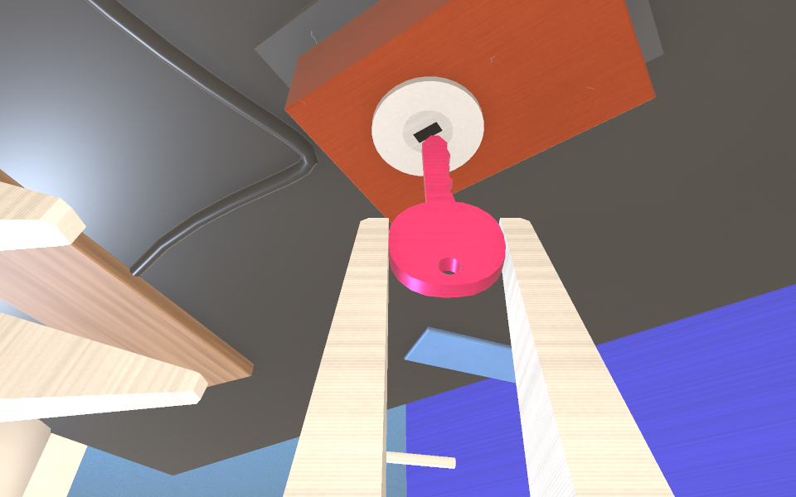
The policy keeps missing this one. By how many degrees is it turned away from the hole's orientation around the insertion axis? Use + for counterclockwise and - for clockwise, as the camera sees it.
-33°

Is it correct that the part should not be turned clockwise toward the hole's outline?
Yes

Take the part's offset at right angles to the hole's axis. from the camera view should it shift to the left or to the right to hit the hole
to the left

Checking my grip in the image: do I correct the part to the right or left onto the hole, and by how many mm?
Left, 1.5 mm

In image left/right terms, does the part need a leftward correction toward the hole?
Yes

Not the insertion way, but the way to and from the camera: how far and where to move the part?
1.6 mm farther from the camera

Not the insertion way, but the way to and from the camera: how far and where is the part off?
1.6 mm too close to the camera
